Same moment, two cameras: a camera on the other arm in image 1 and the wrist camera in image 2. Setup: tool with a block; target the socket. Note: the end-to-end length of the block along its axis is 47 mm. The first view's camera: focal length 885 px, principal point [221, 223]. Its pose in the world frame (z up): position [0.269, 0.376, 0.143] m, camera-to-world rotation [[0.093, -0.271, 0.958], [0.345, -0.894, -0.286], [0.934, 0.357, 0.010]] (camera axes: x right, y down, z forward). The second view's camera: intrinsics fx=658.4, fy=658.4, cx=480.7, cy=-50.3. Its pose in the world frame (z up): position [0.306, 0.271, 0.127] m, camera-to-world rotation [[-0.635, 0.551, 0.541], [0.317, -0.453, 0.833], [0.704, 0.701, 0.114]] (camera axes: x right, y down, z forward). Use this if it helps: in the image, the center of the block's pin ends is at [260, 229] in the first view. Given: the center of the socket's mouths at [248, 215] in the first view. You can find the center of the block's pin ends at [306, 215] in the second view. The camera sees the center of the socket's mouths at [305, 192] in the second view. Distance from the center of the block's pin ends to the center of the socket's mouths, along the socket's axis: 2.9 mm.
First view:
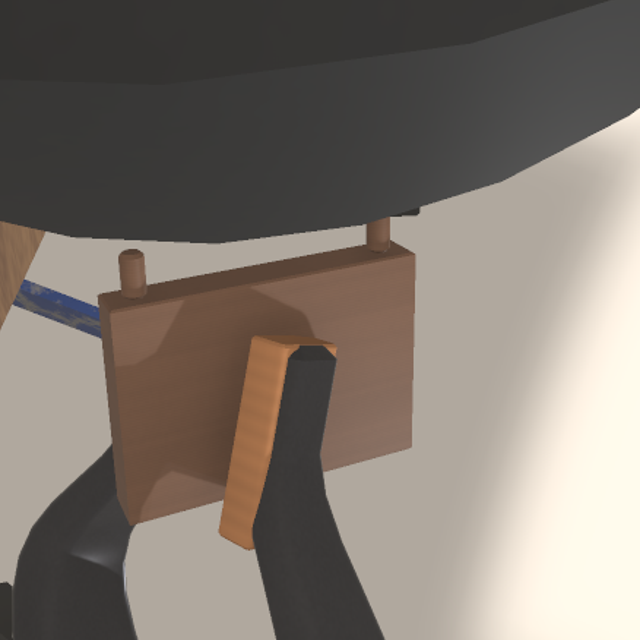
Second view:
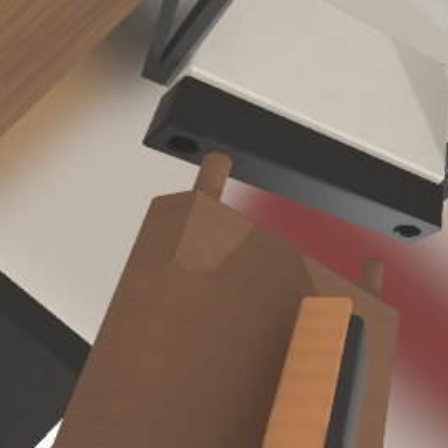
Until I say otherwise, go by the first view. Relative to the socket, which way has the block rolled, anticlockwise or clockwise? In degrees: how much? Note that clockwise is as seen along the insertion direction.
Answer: clockwise, 23°

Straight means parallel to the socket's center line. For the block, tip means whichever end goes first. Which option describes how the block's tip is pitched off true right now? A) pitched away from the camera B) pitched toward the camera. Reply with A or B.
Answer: B

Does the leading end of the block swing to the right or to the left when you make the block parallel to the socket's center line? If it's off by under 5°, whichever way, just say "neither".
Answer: neither

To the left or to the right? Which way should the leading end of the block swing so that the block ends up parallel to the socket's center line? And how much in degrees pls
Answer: 0°

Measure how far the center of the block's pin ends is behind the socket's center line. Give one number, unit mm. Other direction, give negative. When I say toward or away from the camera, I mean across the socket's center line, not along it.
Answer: +2

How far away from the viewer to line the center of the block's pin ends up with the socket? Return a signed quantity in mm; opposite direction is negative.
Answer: -2

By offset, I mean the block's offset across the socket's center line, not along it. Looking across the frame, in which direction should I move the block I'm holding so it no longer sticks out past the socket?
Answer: To the left.

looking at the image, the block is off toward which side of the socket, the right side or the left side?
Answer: the right side

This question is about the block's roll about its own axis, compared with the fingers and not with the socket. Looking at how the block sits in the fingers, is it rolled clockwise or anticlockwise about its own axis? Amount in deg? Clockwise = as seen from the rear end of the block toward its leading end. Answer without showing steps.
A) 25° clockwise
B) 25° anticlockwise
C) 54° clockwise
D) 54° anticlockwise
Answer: B
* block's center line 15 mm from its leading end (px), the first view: [263, 312]
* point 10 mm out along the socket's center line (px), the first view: [250, 273]
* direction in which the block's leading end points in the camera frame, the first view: [-0.05, -0.95, -0.31]
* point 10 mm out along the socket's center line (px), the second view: [292, 251]
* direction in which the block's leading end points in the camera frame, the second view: [0.05, -0.71, 0.70]
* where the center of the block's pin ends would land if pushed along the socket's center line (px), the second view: [309, 198]
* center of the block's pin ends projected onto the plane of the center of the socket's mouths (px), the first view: [259, 212]
